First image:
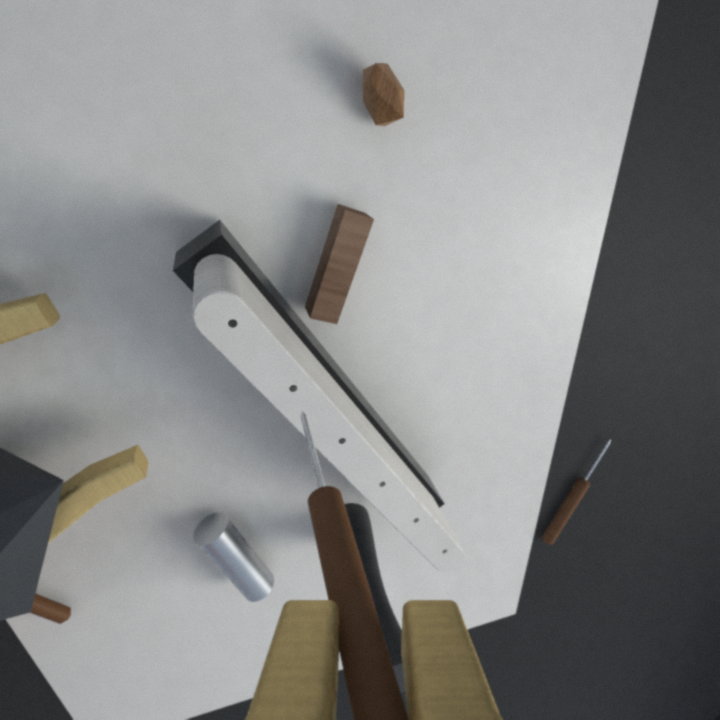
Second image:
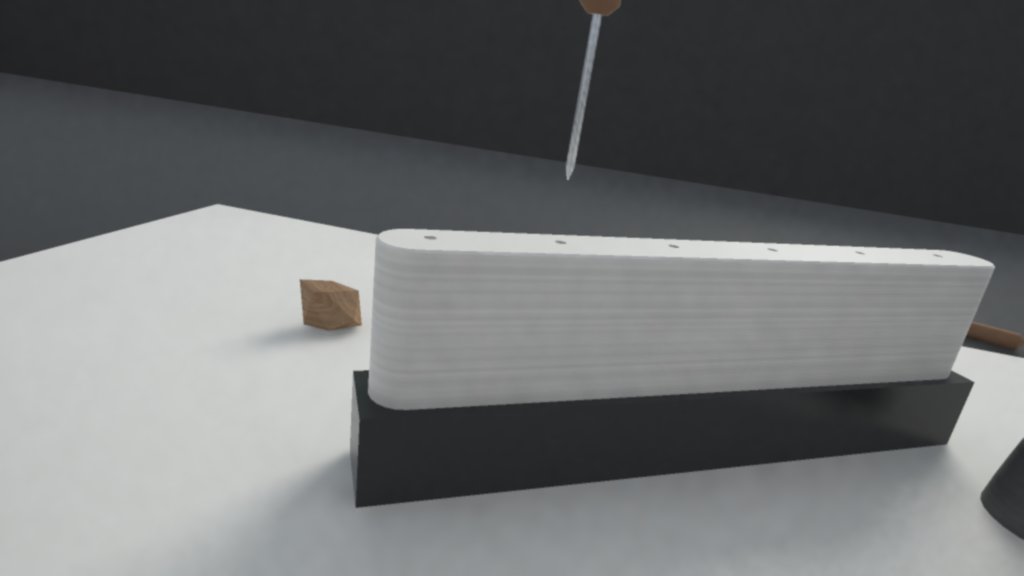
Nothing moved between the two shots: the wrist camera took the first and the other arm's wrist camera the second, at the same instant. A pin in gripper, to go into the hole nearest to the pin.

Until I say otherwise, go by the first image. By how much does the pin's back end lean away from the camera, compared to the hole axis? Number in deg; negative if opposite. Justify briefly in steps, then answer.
Tip at x=302, y=410
50 mm back along its center line: x=337, y=548
If it were straight, that would be at x=343, y=543
The difference has a component of 3.0 px further from the camera
At about 3.06 px/mm, that's 3.0 / 3.06 = 1.0 mm
Its back end leans asin(1.0 / 50) = 1° that way, so its tip points nearer to the camera
Answer: 1
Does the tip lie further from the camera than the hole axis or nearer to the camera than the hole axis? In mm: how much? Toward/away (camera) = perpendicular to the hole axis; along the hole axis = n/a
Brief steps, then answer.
The first image: tip at x=302, y=410, hole at x=293, y=388
The second image: tip at x=567, y=179, hole at x=560, y=242
Let g be the gap along the axis, d the offset away from the first image's camera, and s the offset to the right in the first image
s ≈ 0.6 mm
In the first image it looks 7.2 mm out along the axis: 0.55 g + 0.84 d = 7.2
In the second image it looks 13.8 mm out along the axis: 0.97 g + 0.01 d + 0.26 s = 13.8
Solving: g = 14.1 mm, d = -0.6 mm
Answer: 0.6 mm nearer
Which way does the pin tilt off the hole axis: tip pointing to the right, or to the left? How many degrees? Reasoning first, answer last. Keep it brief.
Tip at x=302, y=410
50 mm back along its center line: x=337, y=548
If it were straight, that would be at x=343, y=543
The difference has a component of 7.3 px to the left
At about 4.76 px/mm, that's 7.3 / 4.76 = 1.5 mm
Its back end leans asin(1.5 / 50) = 2° that way, so its tip points to the right
Answer: 2° right
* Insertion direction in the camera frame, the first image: [-0.28, -0.47, 0.84]
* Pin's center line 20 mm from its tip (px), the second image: x=584, y=85
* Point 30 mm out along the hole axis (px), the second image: x=582, y=106
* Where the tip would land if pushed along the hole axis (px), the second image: x=558, y=241
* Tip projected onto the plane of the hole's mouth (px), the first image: x=294, y=386
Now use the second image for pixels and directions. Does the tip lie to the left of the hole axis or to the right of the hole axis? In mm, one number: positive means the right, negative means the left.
-0.6
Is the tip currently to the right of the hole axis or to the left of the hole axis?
Left
